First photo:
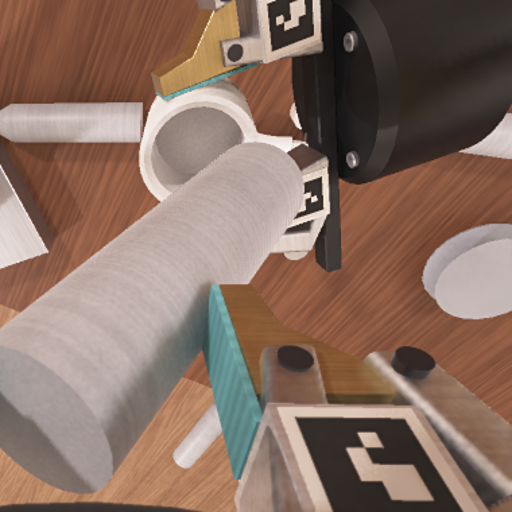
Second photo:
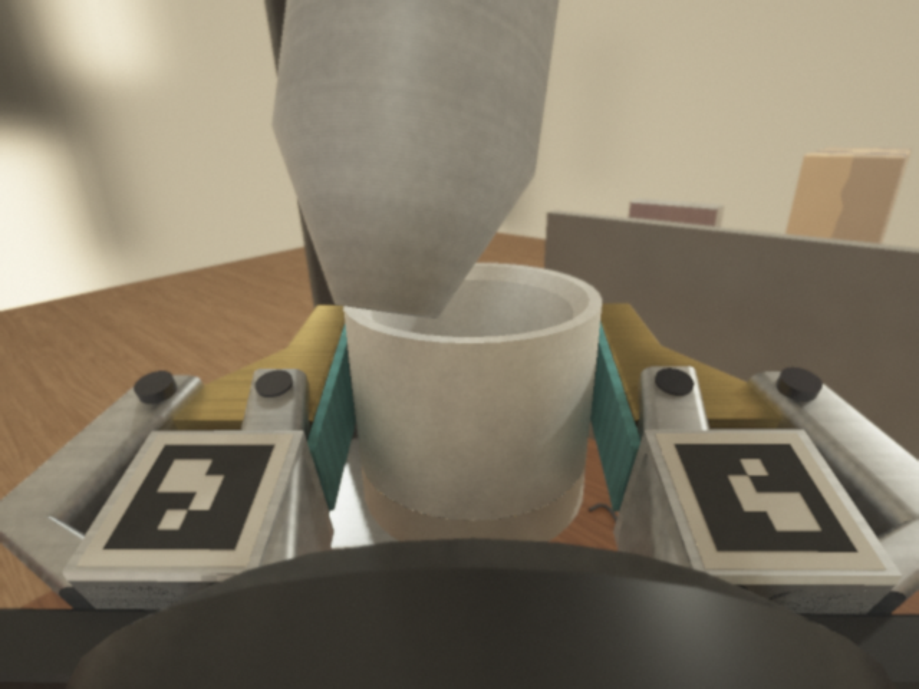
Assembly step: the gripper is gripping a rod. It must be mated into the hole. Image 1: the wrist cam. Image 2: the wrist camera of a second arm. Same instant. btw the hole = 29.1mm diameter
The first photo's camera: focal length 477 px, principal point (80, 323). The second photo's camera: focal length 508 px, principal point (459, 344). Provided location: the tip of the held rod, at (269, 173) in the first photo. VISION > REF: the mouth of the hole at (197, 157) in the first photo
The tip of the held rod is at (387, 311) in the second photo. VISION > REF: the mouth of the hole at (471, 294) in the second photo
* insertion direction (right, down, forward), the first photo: [0.18, -0.62, 0.76]
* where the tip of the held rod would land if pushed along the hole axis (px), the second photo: (390, 349)
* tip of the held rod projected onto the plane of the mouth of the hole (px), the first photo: (267, 168)
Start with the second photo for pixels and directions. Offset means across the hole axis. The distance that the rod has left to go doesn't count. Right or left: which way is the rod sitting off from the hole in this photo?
left
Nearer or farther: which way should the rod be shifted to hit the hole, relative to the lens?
Farther
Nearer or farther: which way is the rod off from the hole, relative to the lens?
Nearer
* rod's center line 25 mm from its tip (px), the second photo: (418, 75)
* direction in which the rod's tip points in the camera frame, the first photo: [0.55, -0.52, 0.65]
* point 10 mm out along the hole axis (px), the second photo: (471, 224)
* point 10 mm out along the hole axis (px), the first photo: (197, 169)
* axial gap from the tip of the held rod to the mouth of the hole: 4.3 mm
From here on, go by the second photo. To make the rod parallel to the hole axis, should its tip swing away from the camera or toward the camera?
away
